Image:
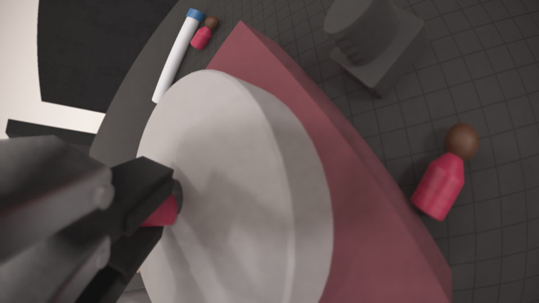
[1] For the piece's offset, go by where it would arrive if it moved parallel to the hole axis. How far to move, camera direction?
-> 3.5 mm toward the camera.

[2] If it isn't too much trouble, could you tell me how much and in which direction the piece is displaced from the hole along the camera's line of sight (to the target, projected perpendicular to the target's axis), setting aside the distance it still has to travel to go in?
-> 3.5 mm away from the camera

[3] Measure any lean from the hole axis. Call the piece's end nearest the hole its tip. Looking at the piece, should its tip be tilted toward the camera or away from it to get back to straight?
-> toward

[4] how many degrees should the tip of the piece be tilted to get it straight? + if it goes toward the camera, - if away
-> +3°

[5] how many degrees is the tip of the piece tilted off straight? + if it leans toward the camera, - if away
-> -3°

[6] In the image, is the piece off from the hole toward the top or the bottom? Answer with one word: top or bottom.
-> bottom
